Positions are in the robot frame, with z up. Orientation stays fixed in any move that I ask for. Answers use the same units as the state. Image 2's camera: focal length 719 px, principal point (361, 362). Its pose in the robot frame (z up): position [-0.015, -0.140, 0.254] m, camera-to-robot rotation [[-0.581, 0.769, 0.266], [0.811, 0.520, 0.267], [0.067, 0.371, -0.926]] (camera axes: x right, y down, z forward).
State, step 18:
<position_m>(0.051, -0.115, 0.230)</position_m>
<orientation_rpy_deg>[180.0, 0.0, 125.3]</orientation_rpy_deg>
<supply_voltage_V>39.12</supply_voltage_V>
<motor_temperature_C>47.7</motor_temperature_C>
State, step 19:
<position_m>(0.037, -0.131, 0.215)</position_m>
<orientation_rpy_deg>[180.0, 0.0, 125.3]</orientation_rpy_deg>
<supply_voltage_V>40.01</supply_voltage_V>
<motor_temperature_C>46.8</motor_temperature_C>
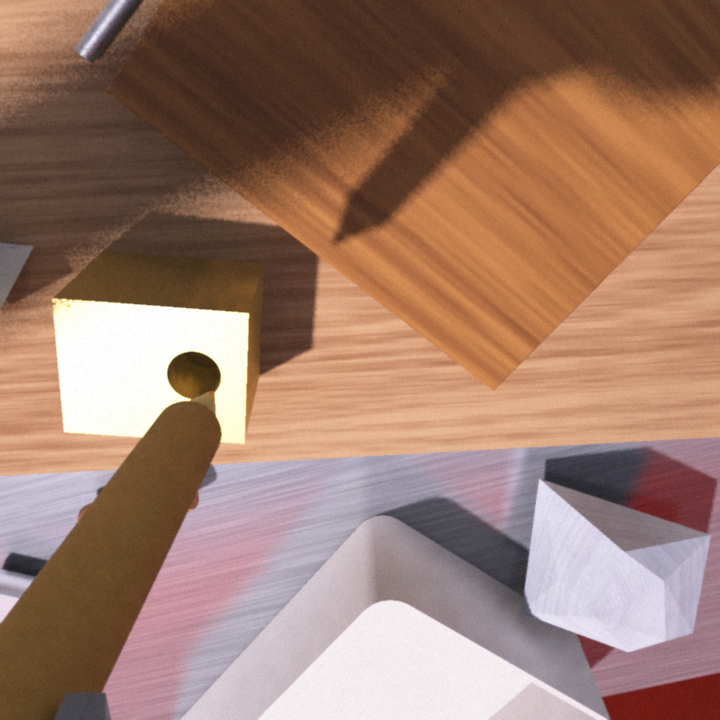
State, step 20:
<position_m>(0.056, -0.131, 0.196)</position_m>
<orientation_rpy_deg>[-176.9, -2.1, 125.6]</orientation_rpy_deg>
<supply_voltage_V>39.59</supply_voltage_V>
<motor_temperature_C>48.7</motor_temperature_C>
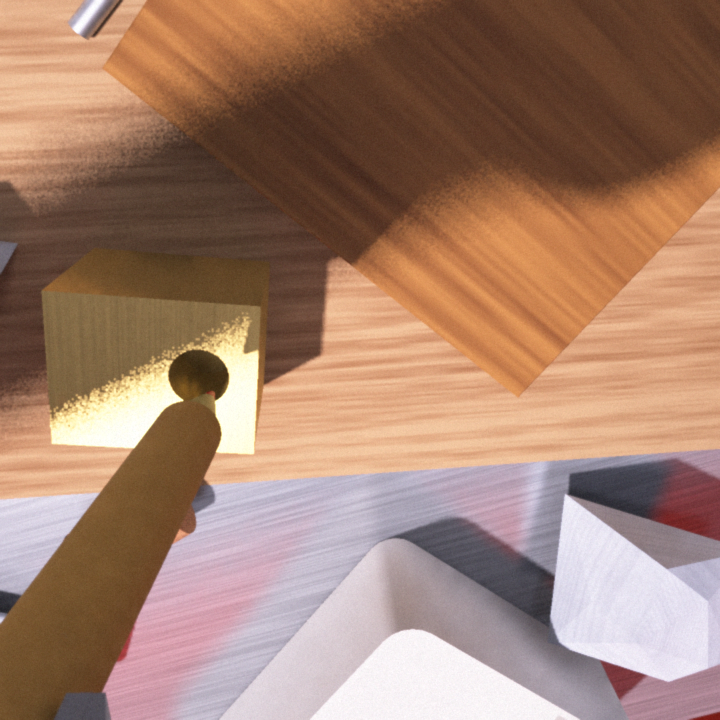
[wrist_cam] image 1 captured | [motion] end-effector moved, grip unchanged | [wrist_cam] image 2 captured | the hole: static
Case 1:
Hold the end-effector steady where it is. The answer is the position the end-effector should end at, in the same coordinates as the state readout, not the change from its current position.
(0.056, -0.131, 0.196)
